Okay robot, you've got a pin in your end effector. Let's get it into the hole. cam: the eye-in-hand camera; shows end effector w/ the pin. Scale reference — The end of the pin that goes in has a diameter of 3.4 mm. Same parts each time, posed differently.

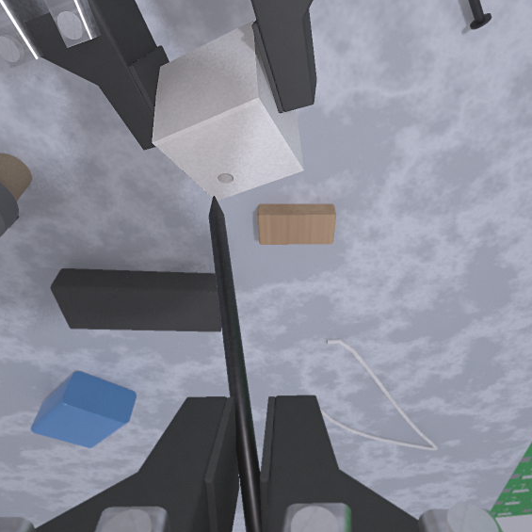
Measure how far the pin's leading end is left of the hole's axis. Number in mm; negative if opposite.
2.7
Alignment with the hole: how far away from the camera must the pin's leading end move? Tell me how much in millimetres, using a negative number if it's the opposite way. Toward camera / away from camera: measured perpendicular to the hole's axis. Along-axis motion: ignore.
2.9
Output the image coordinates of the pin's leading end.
[214, 196]
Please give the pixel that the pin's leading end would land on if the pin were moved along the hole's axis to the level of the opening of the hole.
[213, 169]

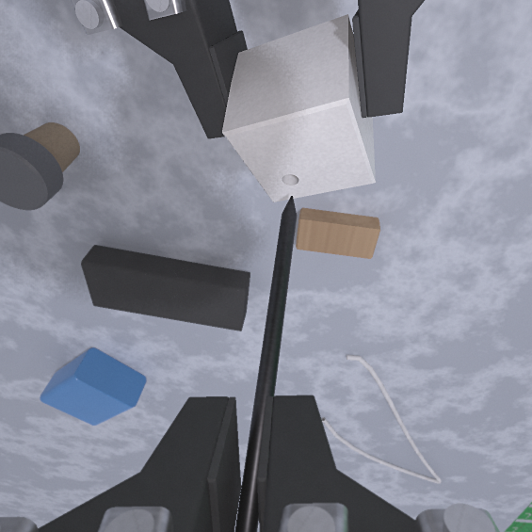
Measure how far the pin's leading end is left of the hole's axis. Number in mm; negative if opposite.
-0.6
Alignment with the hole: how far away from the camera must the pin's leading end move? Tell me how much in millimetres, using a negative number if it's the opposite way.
-2.9
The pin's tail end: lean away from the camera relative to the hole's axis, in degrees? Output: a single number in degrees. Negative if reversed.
0
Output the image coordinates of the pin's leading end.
[291, 196]
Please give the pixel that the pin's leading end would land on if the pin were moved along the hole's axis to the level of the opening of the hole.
[292, 188]

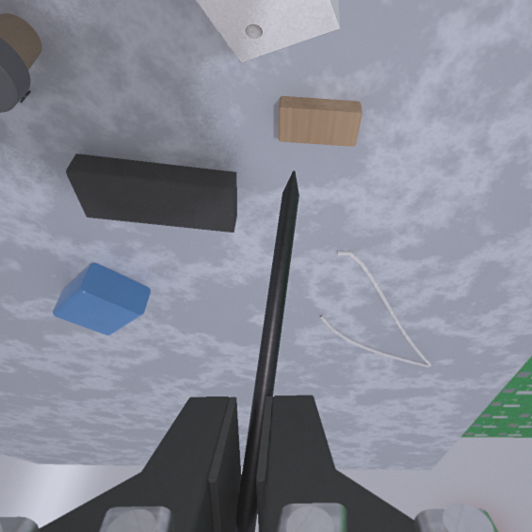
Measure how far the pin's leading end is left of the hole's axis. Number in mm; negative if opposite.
-8.4
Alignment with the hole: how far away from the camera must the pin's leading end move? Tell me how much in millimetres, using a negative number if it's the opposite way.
-0.5
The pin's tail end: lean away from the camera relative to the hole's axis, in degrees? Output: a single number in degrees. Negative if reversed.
1
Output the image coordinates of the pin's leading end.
[294, 171]
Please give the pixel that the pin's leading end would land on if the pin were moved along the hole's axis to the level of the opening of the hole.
[292, 35]

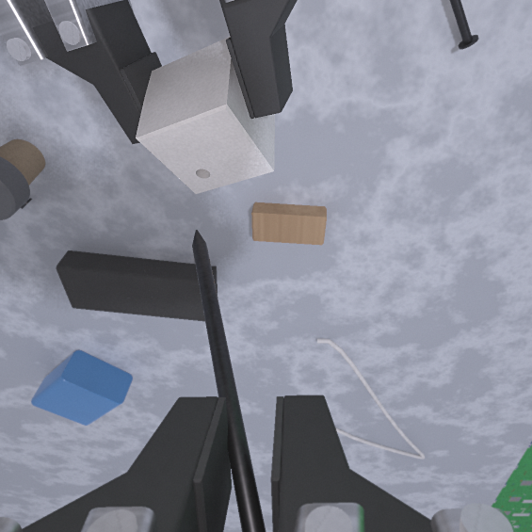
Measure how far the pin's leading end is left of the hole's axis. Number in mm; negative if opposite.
0.0
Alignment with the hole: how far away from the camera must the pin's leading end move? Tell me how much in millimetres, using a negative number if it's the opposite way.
-0.1
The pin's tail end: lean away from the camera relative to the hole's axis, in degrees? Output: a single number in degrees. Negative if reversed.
-16
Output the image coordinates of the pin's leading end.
[196, 230]
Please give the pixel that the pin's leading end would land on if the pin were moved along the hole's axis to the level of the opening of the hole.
[203, 174]

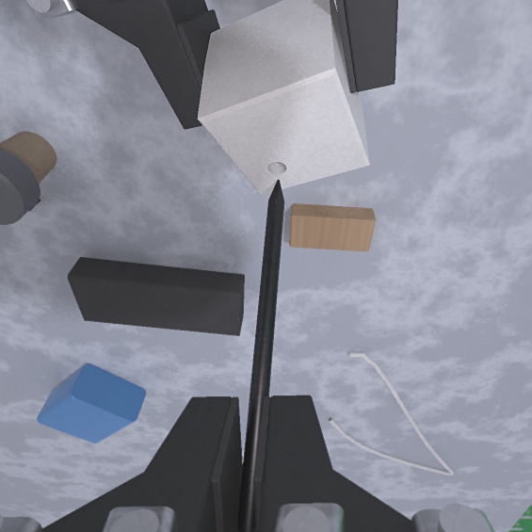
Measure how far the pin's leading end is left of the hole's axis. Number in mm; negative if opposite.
-0.3
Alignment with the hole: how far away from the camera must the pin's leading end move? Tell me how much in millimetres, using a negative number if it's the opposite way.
-3.5
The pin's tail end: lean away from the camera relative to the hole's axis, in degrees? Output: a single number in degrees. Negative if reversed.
7
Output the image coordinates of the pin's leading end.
[278, 180]
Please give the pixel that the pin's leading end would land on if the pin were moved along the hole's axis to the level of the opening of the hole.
[278, 179]

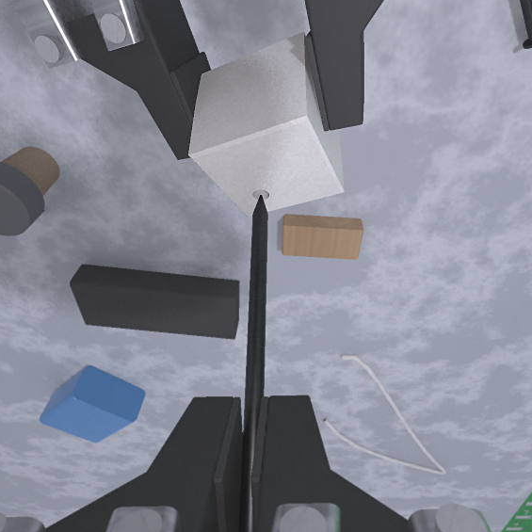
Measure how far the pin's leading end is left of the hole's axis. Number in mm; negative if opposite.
0.0
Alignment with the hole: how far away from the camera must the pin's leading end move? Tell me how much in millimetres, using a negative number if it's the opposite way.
0.0
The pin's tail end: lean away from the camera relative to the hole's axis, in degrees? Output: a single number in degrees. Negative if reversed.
0
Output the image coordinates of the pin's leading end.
[261, 195]
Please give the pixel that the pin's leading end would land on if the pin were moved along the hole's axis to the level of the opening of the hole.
[261, 194]

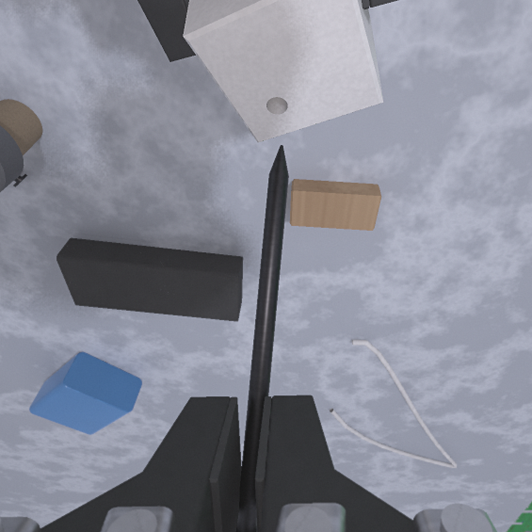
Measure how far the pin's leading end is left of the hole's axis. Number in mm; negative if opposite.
-0.8
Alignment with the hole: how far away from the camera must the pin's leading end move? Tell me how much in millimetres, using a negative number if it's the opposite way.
-1.2
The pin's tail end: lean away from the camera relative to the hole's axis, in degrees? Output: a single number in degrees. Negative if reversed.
24
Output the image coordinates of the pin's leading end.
[281, 145]
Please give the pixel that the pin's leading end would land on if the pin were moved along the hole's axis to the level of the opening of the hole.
[281, 111]

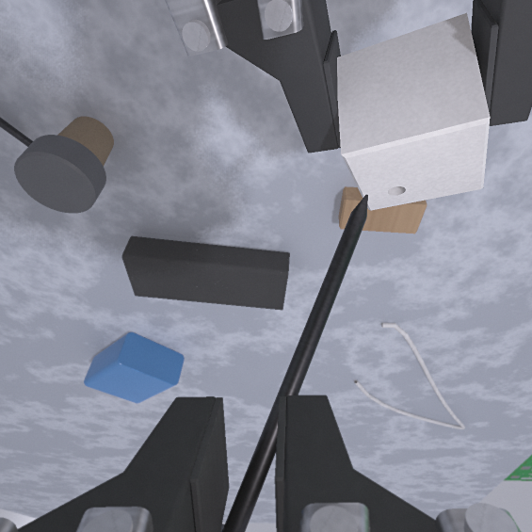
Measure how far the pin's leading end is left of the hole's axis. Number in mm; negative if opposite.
6.1
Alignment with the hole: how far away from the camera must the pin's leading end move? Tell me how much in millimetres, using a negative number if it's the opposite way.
4.3
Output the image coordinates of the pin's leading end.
[367, 194]
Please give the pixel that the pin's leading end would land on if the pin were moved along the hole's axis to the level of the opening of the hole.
[366, 184]
